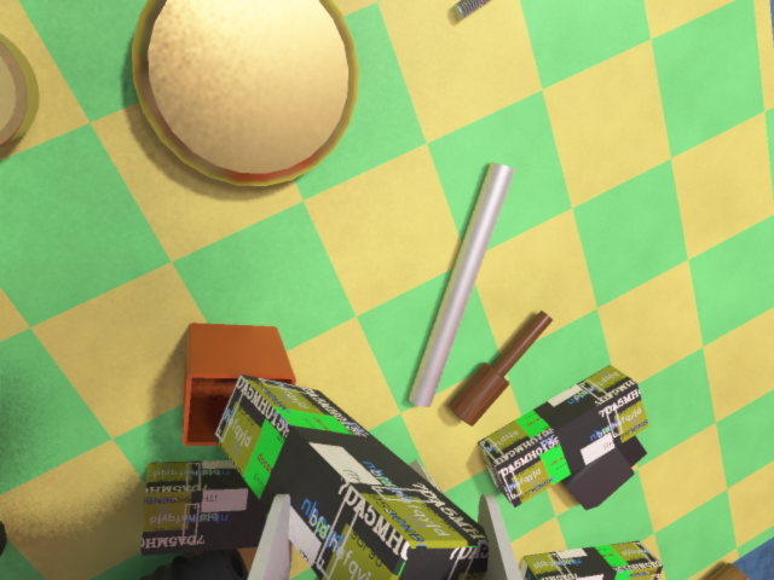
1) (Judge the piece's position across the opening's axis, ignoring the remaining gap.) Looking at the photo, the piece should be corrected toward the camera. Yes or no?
No
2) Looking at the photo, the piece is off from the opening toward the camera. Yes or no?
Yes
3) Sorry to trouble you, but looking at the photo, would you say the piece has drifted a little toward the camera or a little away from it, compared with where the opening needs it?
toward
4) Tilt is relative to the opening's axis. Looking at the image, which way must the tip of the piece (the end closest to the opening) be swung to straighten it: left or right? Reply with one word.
right
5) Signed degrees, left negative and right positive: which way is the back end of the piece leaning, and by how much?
+18°
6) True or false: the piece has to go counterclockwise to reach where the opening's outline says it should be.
True.
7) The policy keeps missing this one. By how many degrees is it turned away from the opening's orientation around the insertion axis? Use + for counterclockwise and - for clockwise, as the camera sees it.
-18°
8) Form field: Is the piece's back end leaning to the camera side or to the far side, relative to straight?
The back end leans 3° to the far side.
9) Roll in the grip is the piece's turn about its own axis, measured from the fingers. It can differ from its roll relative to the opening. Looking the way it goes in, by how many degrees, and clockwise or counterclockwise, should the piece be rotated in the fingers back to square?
It should be rotated 29° counterclockwise back to square.
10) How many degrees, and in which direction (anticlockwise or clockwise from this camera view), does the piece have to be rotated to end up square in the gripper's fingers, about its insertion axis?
29°, anticlockwise
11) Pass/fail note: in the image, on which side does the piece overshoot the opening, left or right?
Right
